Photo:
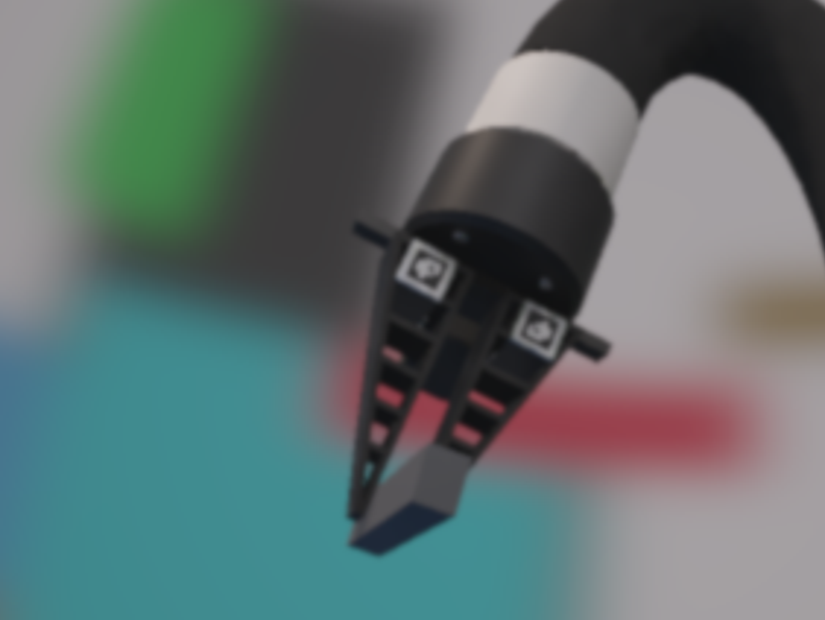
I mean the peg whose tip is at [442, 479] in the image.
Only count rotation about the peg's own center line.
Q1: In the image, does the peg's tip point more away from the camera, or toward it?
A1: Toward
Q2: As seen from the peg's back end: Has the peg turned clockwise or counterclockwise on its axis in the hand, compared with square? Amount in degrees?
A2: 6 degrees clockwise
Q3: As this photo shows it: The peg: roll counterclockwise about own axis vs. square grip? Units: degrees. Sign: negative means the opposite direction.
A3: 6
